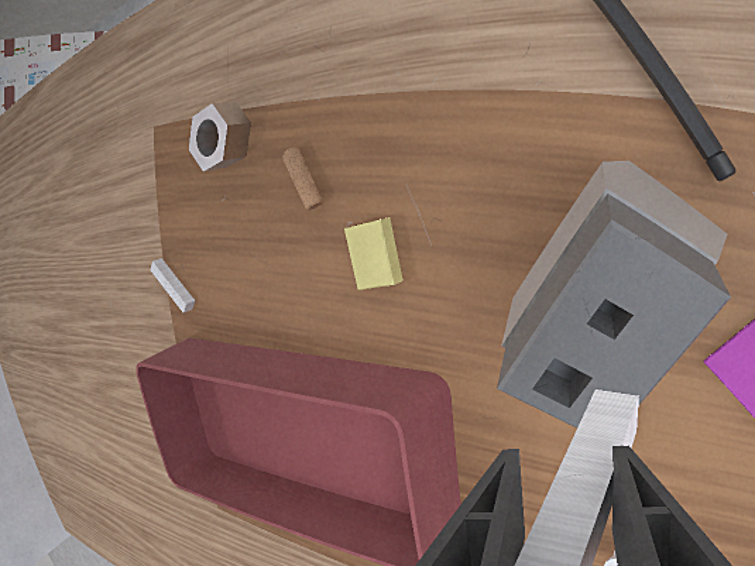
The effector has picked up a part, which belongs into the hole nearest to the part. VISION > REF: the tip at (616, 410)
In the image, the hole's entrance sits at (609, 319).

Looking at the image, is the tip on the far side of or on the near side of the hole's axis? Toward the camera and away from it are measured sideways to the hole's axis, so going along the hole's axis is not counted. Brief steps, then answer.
Tip at (616, 410), hole at (609, 319)
Gap along the axis ≈ 40.9 mm
Pushed straight in, it lands at (607, 306)
Its miss has a component of 12.9 px to the near side
Scale that way ≈ 3.69 px/mm
Offset = 12.9 / 3.69 = 3.5 mm
Answer: Near side
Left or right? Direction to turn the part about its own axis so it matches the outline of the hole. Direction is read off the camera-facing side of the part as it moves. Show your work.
Across its tip, its midline runs from (595, 407) to (637, 414)
Matched to the hole, that would run from (598, 398) to (633, 423)
So it's rolled about 33° left
Answer: Right
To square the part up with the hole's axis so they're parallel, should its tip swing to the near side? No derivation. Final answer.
Yes
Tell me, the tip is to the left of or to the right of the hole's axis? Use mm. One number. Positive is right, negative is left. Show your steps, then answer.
Tip at (616, 410), hole at (609, 319)
Gap along the axis ≈ 40.9 mm
Pushed straight in, it lands at (607, 306)
Its miss has a component of 1.0 px left
Scale that way ≈ 4.18 px/mm
Offset = 1.0 / 4.18 = 0.2 mm
Answer: -0.2
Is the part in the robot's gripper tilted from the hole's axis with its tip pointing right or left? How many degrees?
Right, 15 degrees
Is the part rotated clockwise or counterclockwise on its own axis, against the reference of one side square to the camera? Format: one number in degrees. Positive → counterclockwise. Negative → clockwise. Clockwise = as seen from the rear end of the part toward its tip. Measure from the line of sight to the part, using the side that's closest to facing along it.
15
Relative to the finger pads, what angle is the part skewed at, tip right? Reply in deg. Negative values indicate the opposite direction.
18
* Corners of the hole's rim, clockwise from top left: (605, 298), (633, 315), (614, 340), (586, 324)
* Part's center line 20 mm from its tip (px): (587, 486)
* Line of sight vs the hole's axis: 28 degrees
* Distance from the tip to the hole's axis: 3.5 mm
